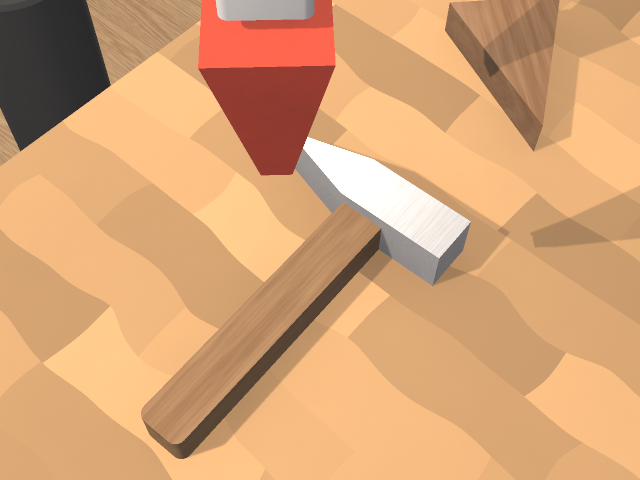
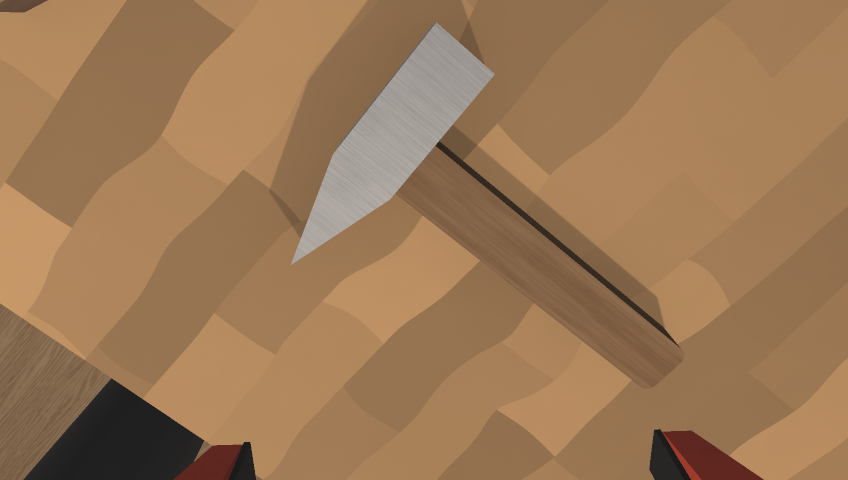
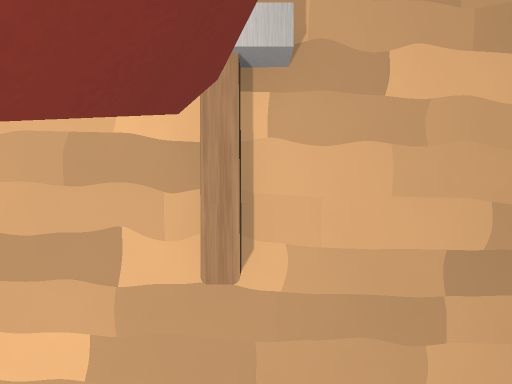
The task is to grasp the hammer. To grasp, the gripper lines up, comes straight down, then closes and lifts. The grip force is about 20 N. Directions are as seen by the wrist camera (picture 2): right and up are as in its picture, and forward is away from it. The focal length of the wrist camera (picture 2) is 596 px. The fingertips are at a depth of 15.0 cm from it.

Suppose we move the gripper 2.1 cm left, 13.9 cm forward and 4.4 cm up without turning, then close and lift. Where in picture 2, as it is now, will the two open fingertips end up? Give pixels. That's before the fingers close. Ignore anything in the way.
(292, 264) and (498, 258)

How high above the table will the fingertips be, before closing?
0.9 cm

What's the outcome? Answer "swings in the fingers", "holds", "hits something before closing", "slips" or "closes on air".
hits something before closing

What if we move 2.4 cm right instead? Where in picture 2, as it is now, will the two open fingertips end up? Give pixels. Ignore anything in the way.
(347, 461) and (744, 448)

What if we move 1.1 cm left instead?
(210, 461) and (607, 448)

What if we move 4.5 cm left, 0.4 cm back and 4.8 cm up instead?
(67, 270) and (474, 257)

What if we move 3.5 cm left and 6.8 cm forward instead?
(212, 391) and (485, 383)

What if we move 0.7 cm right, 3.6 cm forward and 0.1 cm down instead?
(309, 421) and (629, 411)
